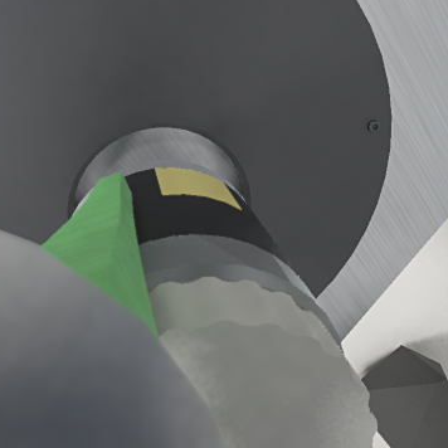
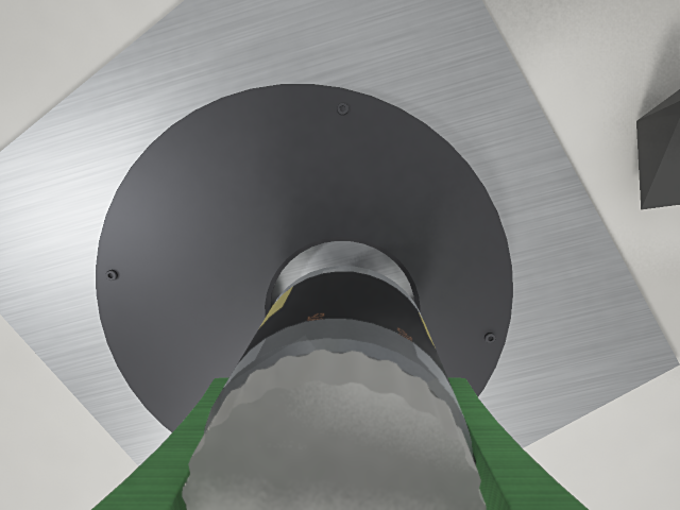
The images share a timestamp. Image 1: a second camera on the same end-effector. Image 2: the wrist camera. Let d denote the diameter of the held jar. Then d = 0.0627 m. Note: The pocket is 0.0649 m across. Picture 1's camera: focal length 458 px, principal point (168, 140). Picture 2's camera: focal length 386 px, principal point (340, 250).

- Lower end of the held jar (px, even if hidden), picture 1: (161, 247)
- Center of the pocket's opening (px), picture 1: (161, 212)
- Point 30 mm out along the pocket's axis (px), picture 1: (172, 254)
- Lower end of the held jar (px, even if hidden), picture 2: (344, 341)
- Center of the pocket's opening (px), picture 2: (342, 313)
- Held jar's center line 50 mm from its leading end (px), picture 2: (338, 426)
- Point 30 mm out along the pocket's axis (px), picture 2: (341, 344)
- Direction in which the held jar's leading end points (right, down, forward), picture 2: [0.05, -0.22, 0.98]
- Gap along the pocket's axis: 21.4 mm
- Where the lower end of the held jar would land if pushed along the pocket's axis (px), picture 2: (345, 320)
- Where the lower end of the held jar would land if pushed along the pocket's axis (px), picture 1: (154, 218)

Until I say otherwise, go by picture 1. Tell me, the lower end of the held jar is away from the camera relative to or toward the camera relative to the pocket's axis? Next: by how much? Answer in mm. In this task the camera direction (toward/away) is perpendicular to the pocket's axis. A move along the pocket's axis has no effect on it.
Away, 1.8 mm

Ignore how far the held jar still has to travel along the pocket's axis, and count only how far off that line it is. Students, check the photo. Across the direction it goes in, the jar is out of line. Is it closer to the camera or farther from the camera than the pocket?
Farther

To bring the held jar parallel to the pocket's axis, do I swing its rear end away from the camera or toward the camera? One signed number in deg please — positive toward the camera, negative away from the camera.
-1

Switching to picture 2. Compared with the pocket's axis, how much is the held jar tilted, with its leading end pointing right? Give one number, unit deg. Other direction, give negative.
1
